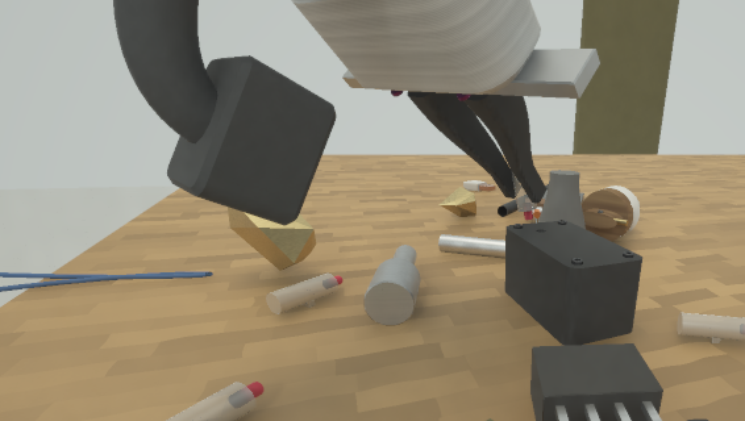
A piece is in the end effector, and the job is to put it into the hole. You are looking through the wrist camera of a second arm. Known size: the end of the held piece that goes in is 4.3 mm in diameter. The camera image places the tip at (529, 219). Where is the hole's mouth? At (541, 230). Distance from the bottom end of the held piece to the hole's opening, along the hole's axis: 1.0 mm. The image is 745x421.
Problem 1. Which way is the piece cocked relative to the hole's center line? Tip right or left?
right
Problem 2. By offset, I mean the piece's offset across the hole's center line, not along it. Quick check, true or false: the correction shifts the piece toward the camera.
True
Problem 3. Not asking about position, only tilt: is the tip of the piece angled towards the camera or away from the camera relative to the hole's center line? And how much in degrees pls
Unclear from this view: probably between 19° towards and 16° away. A closer look or another angle would help.
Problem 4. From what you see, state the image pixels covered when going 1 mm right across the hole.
2.2
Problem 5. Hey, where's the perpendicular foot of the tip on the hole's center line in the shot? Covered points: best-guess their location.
(541, 228)
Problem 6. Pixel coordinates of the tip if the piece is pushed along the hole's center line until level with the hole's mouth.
(529, 221)
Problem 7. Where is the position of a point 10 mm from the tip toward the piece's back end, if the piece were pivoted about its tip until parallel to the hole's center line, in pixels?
(529, 198)
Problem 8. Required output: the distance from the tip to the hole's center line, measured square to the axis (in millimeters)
17.9
